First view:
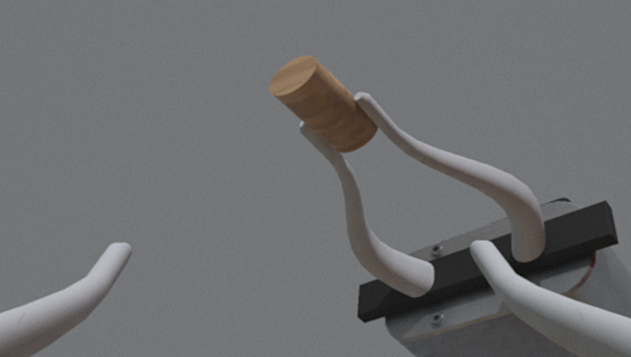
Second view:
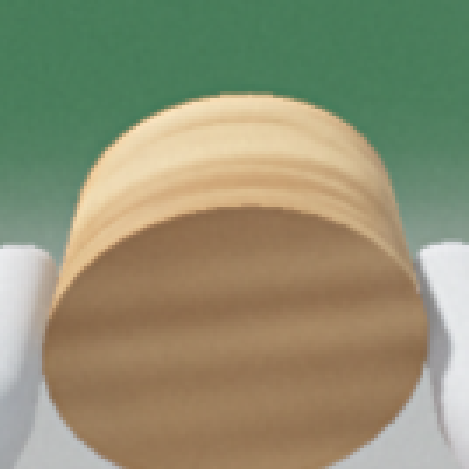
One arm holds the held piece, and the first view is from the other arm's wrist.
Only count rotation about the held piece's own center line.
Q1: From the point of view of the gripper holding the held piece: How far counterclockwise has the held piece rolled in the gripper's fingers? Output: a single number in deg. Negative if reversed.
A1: 7
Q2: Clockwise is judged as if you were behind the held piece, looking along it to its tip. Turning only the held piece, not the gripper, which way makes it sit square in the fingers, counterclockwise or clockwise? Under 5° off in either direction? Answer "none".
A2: clockwise
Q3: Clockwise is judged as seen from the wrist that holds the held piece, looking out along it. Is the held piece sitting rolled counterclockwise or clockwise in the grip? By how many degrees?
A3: 7° counterclockwise
